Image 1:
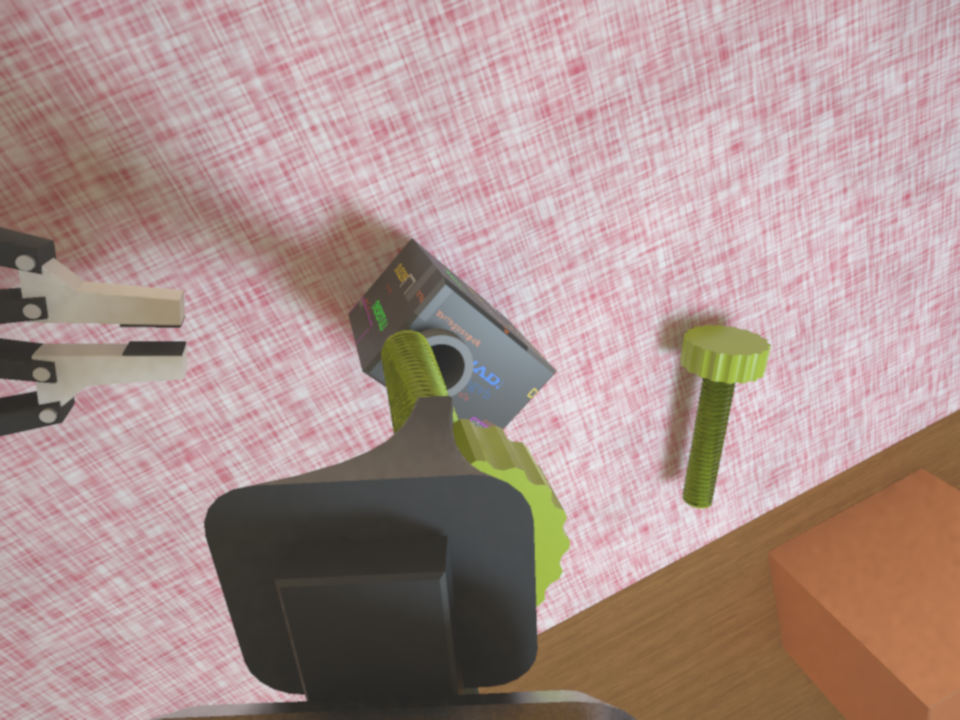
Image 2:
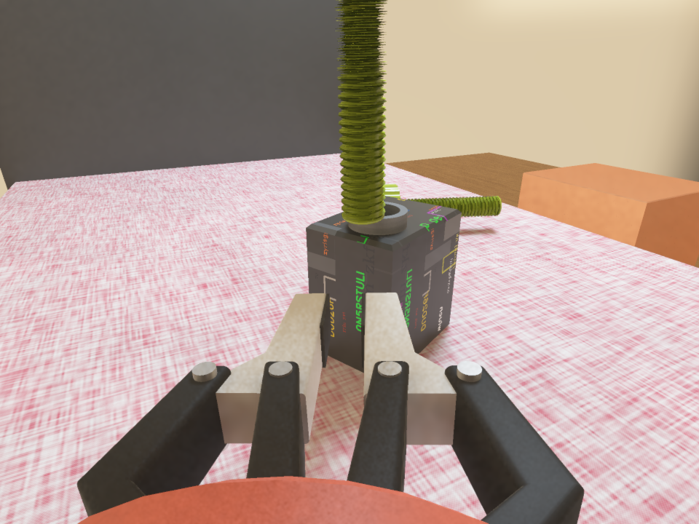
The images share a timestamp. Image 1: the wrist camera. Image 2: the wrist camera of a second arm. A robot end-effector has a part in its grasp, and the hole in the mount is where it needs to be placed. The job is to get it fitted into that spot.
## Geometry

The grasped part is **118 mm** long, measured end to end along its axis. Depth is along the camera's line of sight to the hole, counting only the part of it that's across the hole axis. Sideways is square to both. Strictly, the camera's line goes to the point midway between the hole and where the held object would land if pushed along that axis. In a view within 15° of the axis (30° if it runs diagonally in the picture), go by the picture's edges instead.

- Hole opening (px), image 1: [439, 368]
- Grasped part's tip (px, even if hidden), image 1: [406, 353]
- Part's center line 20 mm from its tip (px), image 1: [411, 373]
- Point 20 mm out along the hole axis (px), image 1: [450, 390]
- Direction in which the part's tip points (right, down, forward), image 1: [-0.21, -0.38, 0.90]
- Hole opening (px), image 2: [377, 209]
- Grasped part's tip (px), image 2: [363, 216]
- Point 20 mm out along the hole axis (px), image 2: [378, 168]
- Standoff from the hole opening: 0.8 mm
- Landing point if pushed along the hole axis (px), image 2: [363, 218]
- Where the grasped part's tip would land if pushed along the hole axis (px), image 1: [405, 352]
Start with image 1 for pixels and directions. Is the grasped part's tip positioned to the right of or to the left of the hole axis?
Left
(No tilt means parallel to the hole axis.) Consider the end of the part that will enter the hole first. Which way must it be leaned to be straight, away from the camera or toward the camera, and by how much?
Toward the camera, 3°
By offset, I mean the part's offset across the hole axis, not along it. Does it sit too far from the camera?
No.
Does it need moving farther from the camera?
Yes.
